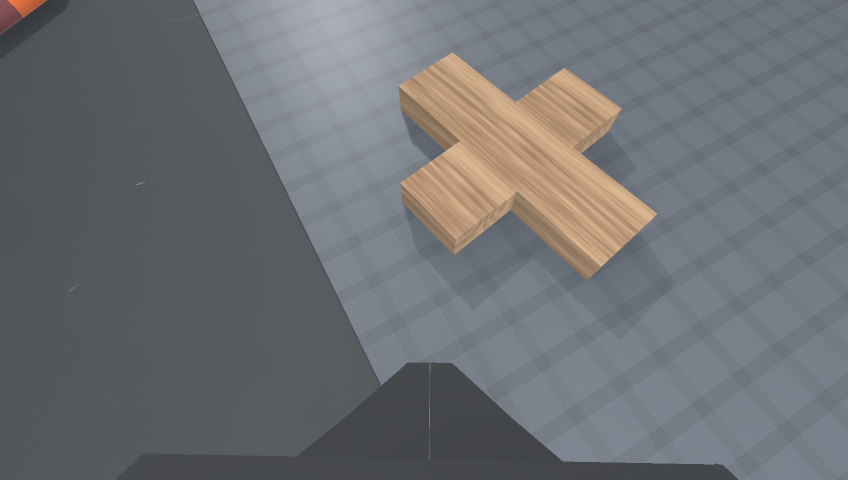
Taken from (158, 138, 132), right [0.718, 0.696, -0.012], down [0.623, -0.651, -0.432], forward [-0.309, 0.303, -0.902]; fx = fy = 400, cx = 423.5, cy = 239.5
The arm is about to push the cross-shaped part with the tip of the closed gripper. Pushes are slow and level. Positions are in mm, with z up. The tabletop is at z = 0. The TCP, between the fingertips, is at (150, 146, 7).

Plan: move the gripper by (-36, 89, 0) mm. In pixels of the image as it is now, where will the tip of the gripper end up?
(521, 146)

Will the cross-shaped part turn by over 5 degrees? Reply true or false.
false
